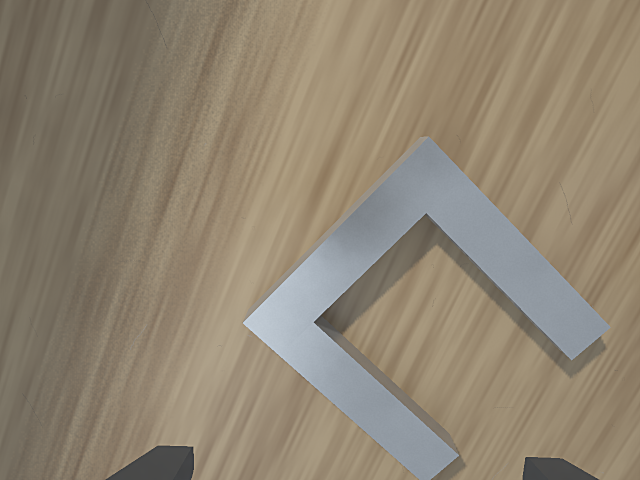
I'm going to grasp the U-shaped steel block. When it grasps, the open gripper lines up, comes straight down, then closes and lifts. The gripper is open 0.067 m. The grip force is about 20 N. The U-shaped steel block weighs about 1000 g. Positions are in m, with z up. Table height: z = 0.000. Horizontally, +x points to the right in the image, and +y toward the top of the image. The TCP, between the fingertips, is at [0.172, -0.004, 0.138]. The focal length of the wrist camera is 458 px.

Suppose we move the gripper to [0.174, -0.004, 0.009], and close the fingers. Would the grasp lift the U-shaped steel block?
No
